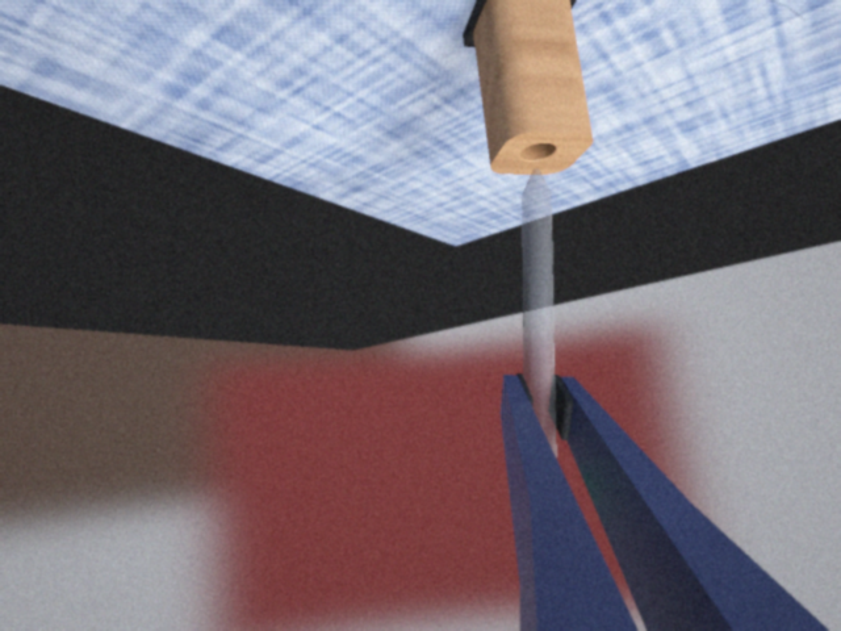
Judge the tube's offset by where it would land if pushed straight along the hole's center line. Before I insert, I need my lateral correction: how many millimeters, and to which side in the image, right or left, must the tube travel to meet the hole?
1.2 mm, right

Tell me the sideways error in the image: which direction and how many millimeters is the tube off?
Left, 1.2 mm

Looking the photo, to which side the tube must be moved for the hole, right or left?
Right

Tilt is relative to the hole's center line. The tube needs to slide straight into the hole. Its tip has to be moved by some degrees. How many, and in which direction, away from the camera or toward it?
2 degrees, toward the camera.

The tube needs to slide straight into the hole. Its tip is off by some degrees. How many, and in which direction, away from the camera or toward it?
2 degrees, away from the camera.

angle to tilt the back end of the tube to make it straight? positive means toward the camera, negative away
-2°

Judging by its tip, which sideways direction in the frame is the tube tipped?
Right

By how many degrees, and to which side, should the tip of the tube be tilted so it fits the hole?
7° to the left

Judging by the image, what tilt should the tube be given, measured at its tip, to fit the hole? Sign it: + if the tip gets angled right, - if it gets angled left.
-7°
